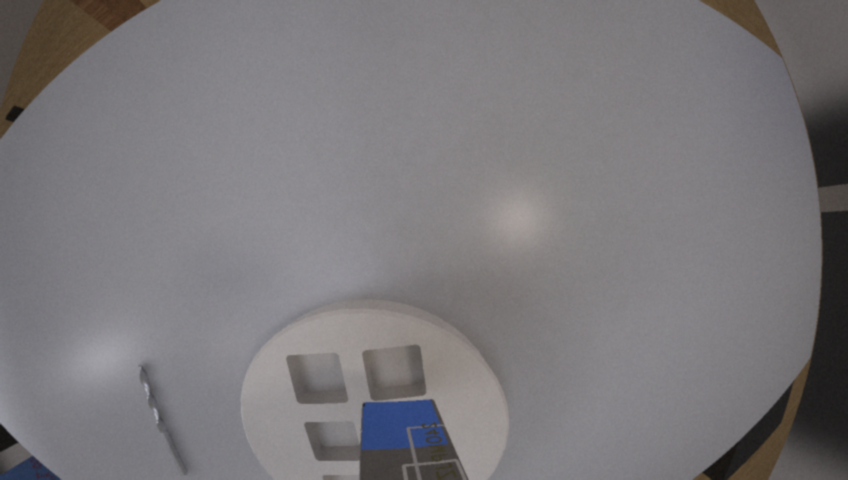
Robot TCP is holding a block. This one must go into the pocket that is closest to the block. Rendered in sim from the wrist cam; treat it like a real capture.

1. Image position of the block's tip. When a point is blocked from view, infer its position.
(399, 429)

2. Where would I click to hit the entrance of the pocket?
(394, 374)

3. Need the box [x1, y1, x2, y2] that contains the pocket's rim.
[361, 343, 427, 401]

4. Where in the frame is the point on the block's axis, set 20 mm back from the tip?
(406, 468)

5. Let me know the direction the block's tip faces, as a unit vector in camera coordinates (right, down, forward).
[-0.16, 0.02, 0.99]

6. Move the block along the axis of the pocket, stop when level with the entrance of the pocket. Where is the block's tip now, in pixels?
(399, 383)

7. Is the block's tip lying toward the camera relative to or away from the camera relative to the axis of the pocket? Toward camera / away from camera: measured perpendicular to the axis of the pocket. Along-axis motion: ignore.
Away

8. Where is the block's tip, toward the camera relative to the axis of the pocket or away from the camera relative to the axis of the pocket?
Away

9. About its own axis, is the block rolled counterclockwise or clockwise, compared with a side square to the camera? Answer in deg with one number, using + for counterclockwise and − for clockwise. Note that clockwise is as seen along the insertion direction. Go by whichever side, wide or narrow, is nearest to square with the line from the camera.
-6

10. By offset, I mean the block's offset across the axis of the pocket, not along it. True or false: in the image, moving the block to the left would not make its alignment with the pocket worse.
True

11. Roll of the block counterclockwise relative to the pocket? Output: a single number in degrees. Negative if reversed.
-7

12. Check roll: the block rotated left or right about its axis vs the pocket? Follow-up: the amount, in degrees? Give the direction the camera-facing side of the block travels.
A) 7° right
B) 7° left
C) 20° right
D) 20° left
A
